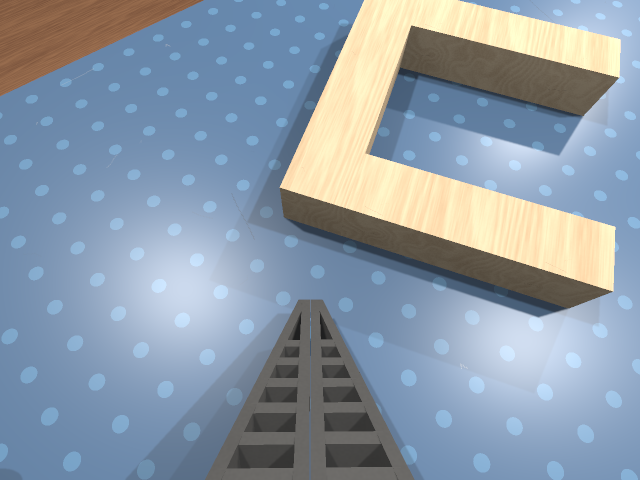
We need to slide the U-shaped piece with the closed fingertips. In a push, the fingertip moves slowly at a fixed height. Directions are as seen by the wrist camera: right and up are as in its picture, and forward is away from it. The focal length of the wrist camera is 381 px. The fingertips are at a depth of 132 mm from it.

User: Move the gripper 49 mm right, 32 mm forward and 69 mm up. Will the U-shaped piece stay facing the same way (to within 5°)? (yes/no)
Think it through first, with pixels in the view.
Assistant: The push goes from [310, 309] to [426, 134].
In the view, it goes mostly up.
The center of mass is at [434, 117].
The push's line passes through the center of mass.
Pushing up, through the center of mass, slides it with almost no turn.
Answer: yes

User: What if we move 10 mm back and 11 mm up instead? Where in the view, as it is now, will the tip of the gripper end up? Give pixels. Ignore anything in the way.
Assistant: [309, 279]

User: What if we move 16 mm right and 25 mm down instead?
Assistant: [357, 381]
